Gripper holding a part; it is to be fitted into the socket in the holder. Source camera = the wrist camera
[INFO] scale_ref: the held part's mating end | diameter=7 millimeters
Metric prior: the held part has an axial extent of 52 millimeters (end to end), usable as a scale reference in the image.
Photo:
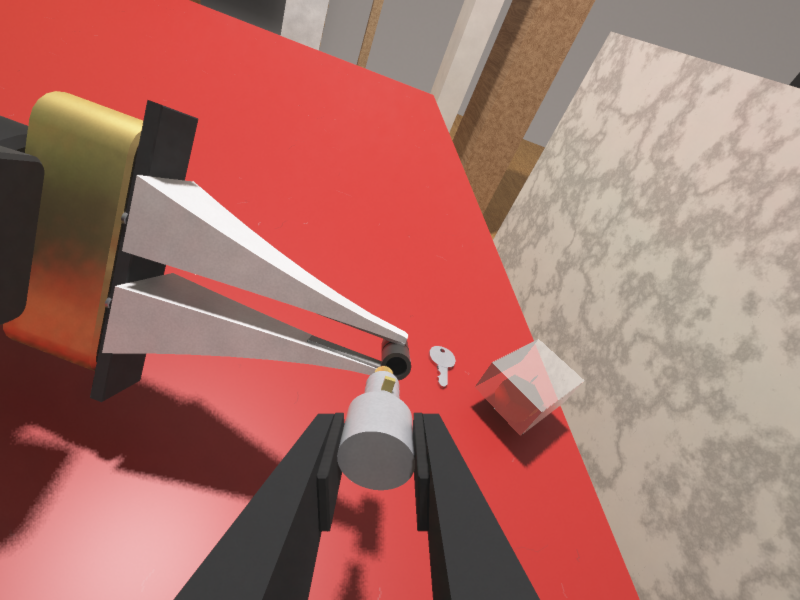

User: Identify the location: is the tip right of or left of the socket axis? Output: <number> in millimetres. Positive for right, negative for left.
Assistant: -4.8
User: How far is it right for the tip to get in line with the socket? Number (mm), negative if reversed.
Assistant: 4.8
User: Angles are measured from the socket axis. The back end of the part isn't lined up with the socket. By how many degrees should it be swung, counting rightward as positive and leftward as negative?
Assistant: +2°
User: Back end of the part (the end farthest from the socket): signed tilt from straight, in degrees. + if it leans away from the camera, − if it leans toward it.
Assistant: -2°
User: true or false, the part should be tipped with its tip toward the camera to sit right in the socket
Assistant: true
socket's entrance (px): (396,366)
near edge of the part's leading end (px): (383,365)
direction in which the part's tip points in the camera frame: [-0.01, -0.22, 0.97]
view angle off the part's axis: 23°
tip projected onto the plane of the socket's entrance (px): (383,369)
